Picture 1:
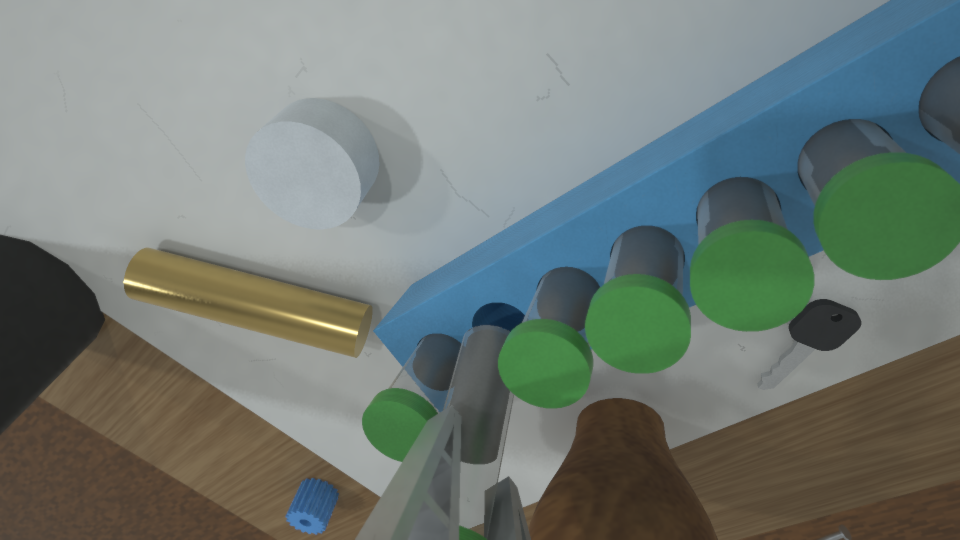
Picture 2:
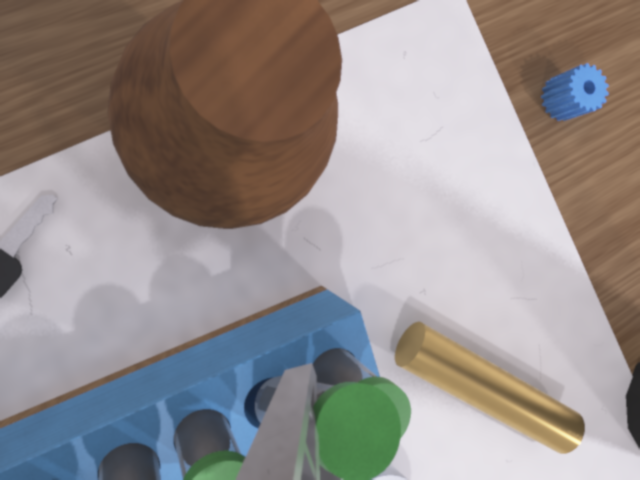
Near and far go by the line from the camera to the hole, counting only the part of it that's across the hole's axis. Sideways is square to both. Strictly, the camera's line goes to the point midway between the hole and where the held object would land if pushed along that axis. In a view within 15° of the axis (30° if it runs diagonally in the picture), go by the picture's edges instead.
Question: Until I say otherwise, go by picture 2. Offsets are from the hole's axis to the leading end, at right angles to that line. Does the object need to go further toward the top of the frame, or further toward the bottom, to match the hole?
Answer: Further toward the bottom
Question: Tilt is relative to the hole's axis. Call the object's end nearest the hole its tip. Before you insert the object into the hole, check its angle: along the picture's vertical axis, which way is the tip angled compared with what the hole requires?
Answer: Down
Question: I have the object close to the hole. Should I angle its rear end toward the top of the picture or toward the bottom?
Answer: Bottom
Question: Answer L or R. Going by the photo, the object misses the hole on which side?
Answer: R
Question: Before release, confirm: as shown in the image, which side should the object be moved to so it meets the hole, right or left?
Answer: Left
